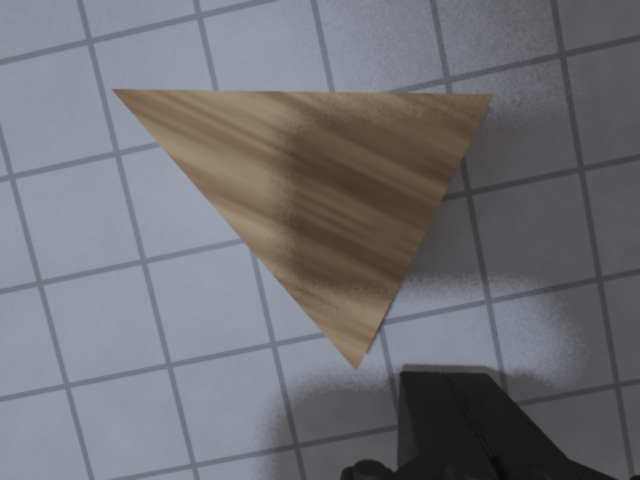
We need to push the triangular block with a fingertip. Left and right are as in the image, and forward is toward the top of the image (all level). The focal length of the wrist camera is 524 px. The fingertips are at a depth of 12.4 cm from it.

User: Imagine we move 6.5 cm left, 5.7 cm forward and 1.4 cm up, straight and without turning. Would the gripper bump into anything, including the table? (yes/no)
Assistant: yes

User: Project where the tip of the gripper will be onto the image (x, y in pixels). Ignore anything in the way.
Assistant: (137, 175)

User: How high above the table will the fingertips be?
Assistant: 2.2 cm
